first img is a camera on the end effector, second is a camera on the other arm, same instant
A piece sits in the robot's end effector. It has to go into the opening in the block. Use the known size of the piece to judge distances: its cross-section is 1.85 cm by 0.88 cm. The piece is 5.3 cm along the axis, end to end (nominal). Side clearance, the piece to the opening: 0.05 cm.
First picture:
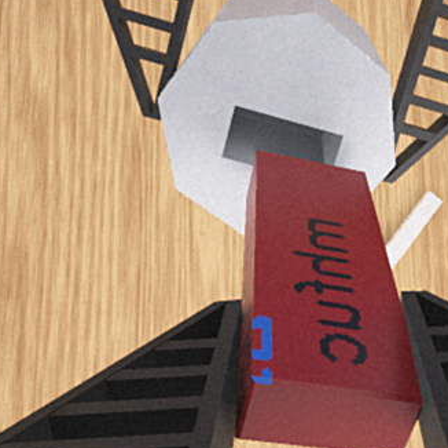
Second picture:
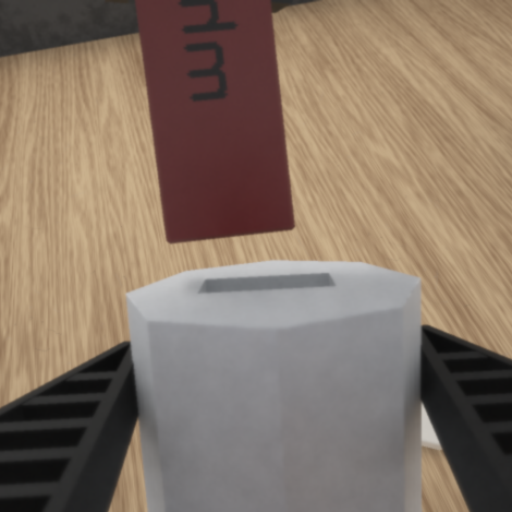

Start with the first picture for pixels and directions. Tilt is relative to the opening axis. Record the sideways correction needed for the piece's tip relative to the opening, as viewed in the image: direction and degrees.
Right, 2°
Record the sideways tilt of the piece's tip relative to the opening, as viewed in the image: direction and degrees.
Left, 2°
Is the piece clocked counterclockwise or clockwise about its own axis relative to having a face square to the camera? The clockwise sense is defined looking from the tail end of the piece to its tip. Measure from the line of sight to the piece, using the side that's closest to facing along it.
clockwise
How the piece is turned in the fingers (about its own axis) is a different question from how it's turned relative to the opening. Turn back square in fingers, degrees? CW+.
-16°
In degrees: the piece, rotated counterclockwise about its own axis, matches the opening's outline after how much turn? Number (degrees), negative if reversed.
-3
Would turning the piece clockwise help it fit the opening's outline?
Yes.
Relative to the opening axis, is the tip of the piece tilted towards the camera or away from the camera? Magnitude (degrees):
towards, 6 degrees
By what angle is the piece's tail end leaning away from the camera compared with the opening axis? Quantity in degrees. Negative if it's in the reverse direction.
+6
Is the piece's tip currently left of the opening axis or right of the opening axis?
right
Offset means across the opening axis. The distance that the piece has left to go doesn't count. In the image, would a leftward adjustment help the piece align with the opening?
Yes
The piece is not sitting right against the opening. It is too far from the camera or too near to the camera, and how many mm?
Too far from the camera, by 4.2 mm.
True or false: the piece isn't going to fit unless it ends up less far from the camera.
True
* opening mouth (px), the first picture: (282, 146)
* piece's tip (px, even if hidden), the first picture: (305, 183)
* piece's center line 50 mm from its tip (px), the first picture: (328, 400)
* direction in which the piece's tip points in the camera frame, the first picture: [-0.10, -0.49, 0.86]
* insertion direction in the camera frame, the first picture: [-0.07, -0.40, 0.92]
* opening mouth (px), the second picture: (267, 282)
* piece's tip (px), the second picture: (232, 236)
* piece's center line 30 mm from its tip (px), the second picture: (207, 31)
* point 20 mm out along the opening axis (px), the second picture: (259, 144)
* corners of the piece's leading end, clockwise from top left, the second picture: (170, 243), (176, 241), (287, 229), (292, 230)
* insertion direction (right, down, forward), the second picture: [0.05, 0.98, 0.18]
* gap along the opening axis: 0.68 cm
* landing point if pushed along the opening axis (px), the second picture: (235, 280)
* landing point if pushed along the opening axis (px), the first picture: (304, 168)
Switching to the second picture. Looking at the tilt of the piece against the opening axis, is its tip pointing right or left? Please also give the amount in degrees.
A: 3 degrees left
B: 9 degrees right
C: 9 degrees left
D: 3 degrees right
D
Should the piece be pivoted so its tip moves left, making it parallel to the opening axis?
yes
